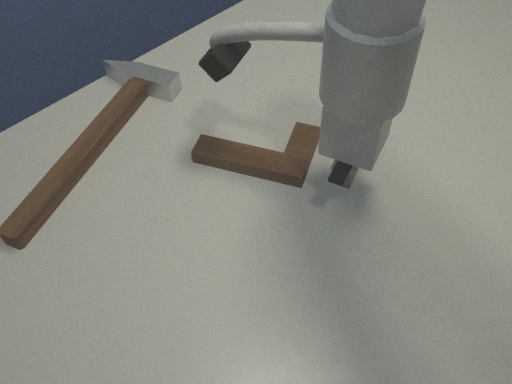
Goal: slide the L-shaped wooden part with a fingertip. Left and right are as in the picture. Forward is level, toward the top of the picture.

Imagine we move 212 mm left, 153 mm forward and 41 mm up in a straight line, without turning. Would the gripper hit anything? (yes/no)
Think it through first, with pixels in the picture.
Path of the gripper's tip: (346, 184) to (139, 54)
Height above the table: 8 mm to 49 mm
After 40 mm, a finger hits the L-shaped wooden part at (307, 163).
Answer: yes
